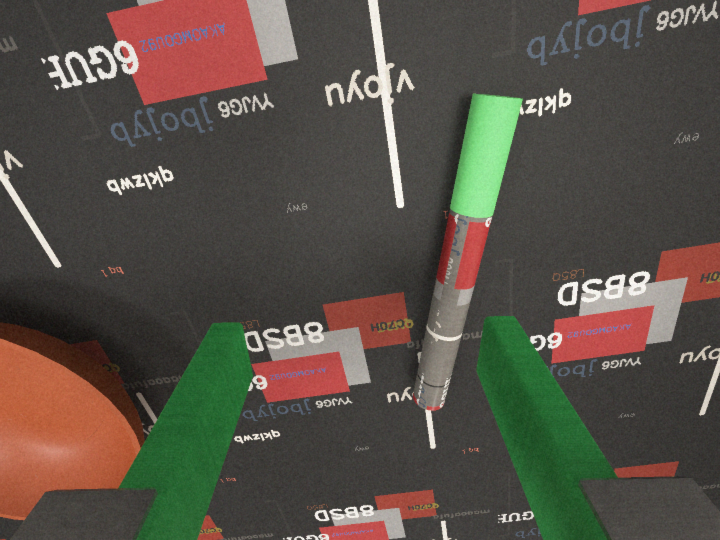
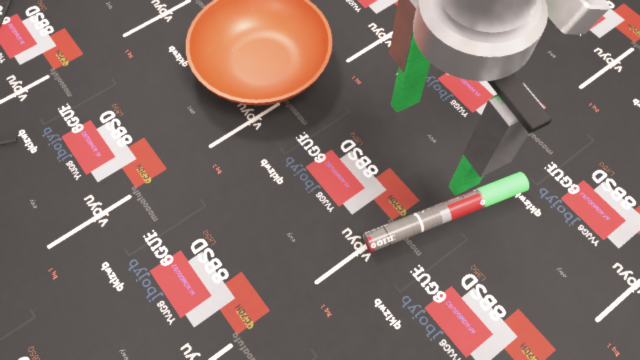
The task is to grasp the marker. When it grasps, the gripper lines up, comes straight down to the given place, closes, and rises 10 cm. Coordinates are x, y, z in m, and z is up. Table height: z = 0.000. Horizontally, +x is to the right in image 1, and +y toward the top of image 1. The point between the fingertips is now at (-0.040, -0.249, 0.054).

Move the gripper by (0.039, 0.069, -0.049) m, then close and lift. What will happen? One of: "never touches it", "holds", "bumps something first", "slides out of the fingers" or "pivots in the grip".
holds
